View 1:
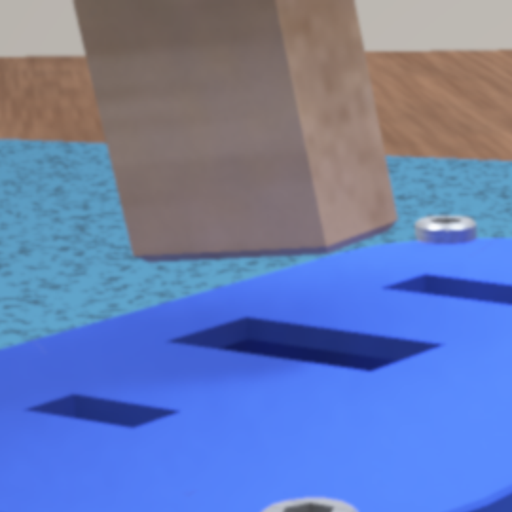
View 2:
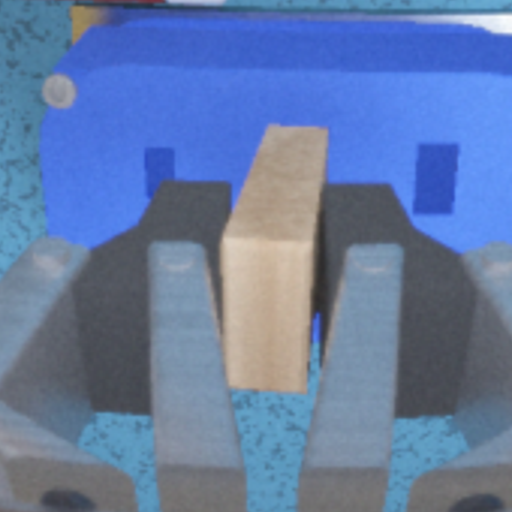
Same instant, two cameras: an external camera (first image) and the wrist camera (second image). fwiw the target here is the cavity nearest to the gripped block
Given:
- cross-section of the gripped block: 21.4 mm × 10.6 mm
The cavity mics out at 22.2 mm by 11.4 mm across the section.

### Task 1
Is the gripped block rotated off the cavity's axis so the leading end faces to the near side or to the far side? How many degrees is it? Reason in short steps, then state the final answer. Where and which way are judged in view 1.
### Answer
If it were straight, the gripped block would be seen about 79° from end-on
It's seen about 82° from end-on
Its back end leans 82 - 79 = 3° to the far side, so its leading end points to the near side
=> near side, 3 deg
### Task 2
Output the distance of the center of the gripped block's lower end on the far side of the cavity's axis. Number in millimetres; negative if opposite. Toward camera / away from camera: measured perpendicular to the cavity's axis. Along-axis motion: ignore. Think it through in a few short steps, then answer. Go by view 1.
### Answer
View 1: leading end at x=267, y=247, cavity at x=305, y=343
View 2: leading end at x=297, y=182, cavity at x=297, y=179
Let g be the gap along the axis, d the offset away from view 1's camera, and s the offset to the right in view 1
s ≈ -2.8 mm
In view 1 it looks 8.6 mm out along the axis: 0.97 g + 0.23 d = 8.6
In view 2 it looks -0.1 mm across the axis (right is positive): 0.78 d + 0.63 s = -0.1
Solving: g = 8.4 mm, d = 2.1 mm
=> 2.1
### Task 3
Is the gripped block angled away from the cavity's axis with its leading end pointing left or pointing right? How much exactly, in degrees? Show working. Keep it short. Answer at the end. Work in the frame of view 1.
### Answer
Leading end at x=267, y=247
20 mm back along its center line: x=218, y=19
If it were straight, that would be at x=252, y=18
The difference has a component of 34.8 px left
At about 11.98 px/mm, that's 34.8 / 11.98 = 2.9 mm
Its back end leans asin(2.9 / 20) = 8° that way, so its leading end points right
=> right, 8 deg
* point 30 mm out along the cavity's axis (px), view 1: x=285, y=1
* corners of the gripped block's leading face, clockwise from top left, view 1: x=148, y=262, x=213, y=240, x=386, y=231, x=326, y=254
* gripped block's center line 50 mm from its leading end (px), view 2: x=267, y=309
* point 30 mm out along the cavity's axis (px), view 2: x=293, y=263
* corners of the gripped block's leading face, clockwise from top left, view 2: x=273, y=128, x=323, y=130, x=320, y=233, x=271, y=231
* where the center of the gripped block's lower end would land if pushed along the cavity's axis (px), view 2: x=297, y=162
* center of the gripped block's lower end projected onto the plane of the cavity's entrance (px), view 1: x=273, y=338
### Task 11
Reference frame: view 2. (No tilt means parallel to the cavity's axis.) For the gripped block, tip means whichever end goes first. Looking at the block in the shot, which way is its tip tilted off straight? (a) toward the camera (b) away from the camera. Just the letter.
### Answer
b
